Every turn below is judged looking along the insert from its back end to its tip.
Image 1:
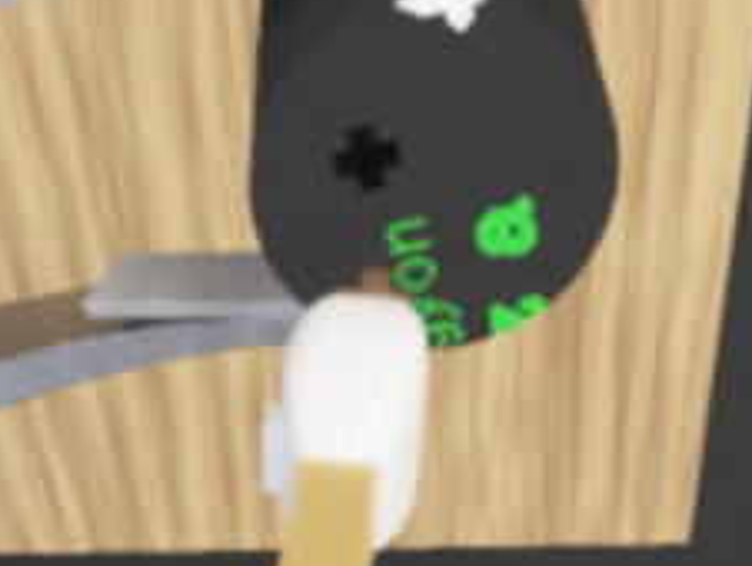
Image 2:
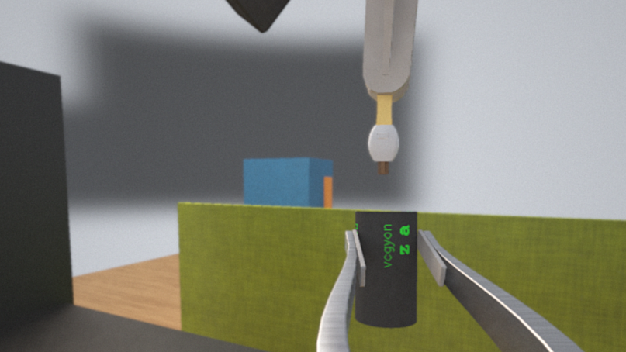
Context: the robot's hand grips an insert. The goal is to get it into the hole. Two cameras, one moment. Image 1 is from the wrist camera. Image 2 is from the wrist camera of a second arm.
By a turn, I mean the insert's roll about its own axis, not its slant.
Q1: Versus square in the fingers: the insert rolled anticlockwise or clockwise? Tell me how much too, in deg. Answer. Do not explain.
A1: 0°
